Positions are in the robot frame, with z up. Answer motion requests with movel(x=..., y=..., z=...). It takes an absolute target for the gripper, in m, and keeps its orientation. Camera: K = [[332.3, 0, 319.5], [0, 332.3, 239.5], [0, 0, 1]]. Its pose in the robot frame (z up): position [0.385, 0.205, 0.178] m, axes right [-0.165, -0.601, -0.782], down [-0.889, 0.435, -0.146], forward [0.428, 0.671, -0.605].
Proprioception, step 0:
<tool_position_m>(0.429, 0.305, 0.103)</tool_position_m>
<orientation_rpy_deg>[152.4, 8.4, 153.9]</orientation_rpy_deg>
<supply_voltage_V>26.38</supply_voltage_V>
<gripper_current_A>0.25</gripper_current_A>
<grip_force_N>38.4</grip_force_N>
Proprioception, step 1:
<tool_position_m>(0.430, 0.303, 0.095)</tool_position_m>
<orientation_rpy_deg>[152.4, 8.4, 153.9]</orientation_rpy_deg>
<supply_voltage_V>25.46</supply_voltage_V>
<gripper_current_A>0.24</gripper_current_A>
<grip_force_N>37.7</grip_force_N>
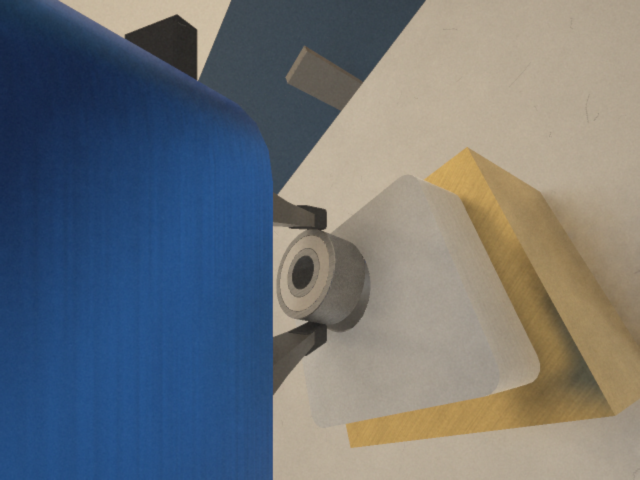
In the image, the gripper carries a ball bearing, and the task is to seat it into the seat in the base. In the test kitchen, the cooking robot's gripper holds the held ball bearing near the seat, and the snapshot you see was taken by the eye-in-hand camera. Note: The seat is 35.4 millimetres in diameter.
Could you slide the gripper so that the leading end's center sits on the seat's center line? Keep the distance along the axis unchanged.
movel(x=0.428, y=0.304, z=0.095)

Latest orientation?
[152.4, 8.4, 153.9]

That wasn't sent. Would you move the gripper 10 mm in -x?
movel(x=0.420, y=0.303, z=0.095)

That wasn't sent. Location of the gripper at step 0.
(0.429, 0.305, 0.103)
